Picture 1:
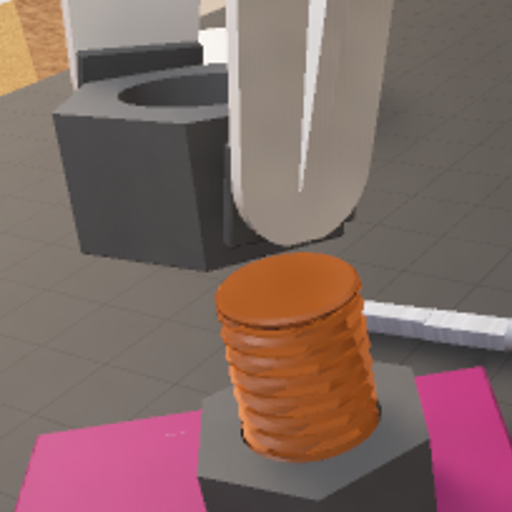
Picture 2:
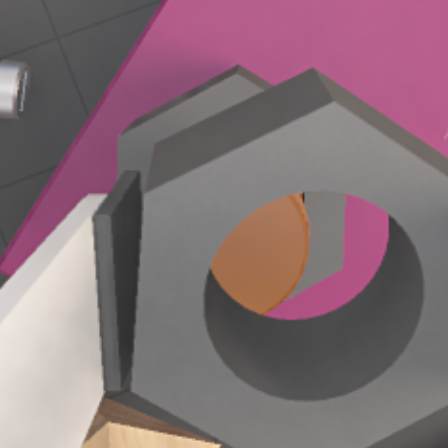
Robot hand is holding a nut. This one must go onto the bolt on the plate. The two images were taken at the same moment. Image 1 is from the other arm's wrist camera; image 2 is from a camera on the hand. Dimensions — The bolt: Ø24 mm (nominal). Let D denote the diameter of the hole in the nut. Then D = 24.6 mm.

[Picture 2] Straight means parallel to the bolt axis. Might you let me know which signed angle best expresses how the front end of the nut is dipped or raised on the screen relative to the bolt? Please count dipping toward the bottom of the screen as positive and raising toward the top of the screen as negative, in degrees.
-6°
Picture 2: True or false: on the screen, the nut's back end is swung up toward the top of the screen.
False
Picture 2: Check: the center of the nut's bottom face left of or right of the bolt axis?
right
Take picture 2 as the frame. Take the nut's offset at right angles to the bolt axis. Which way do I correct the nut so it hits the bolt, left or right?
left
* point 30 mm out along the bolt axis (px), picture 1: (252,97)
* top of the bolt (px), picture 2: (228,246)
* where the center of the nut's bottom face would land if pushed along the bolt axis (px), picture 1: (232,275)
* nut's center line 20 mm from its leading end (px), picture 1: (203,91)
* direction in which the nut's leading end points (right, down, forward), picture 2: [-0.16, -0.15, 0.98]
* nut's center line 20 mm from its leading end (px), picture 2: (315,296)
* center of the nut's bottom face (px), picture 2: (297,231)
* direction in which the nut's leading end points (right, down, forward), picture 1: [0.04, 0.89, 0.46]
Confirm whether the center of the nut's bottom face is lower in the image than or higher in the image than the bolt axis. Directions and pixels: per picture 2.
higher
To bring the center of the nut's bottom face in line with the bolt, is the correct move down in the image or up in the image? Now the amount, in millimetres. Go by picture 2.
down, 4.3 mm
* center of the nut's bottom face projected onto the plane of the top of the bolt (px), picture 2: (294,214)
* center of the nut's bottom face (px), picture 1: (221,221)
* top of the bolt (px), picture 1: (286,283)
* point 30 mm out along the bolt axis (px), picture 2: (220,321)
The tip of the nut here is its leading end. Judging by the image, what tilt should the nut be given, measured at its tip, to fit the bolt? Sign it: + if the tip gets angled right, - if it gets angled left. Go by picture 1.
4°
